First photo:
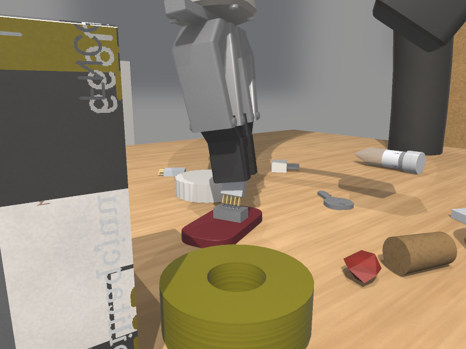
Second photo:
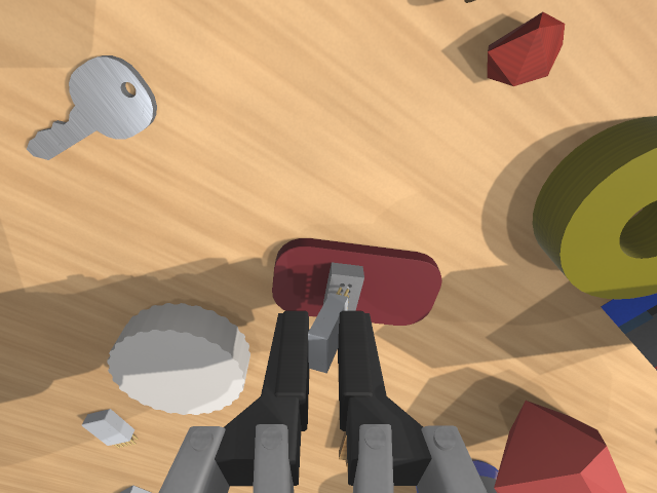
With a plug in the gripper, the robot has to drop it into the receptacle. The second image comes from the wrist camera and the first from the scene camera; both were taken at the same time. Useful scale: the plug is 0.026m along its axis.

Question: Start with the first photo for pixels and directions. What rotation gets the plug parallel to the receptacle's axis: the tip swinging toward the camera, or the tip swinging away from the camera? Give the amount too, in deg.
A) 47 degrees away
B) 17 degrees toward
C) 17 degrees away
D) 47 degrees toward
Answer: C
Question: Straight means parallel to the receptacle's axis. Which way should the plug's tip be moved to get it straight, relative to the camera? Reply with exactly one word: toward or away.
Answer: away
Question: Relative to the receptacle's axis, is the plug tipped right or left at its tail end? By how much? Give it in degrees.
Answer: right, 10 degrees
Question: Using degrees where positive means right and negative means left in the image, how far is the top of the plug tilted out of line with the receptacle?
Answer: 10°
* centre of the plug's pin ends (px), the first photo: (230,204)
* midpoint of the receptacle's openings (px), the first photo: (230,207)
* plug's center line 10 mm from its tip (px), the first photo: (233,188)
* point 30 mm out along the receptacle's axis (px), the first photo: (230,160)
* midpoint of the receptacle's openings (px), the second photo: (343,296)
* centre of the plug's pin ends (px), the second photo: (343,301)
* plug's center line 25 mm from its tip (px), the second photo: (318,351)
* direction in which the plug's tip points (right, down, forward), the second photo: [0.32, -0.46, 0.83]
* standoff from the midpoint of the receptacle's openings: 2.2 mm
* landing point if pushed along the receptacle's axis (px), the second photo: (343,296)
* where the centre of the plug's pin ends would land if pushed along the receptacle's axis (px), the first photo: (230,207)
